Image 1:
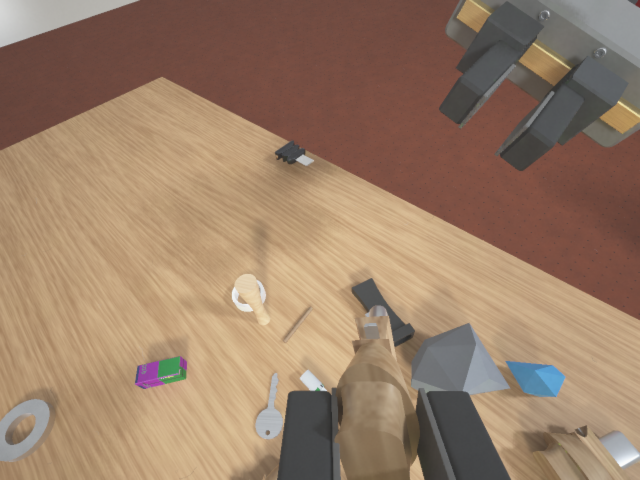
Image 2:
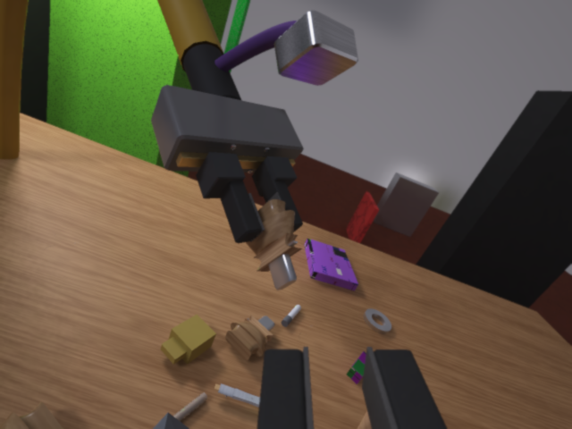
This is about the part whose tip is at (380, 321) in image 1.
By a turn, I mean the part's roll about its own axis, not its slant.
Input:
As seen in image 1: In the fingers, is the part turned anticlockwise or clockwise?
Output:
anticlockwise
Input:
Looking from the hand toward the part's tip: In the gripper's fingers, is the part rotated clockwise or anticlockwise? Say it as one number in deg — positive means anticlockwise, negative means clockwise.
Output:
+13
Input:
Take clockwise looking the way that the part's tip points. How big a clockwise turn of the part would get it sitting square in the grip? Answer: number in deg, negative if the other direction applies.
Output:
+13
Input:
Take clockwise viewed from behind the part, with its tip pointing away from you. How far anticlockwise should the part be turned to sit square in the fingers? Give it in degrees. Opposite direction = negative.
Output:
-13
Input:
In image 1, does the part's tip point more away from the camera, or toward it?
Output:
away
